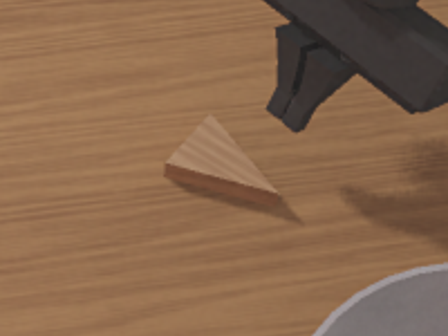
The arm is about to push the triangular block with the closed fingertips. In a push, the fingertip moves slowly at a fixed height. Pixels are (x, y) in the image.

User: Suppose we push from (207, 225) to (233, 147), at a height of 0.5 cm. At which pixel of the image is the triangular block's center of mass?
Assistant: (216, 163)

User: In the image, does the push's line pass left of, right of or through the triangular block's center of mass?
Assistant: Right of it

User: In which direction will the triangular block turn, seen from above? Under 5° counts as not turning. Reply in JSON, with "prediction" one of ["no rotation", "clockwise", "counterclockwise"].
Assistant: {"prediction": "counterclockwise"}
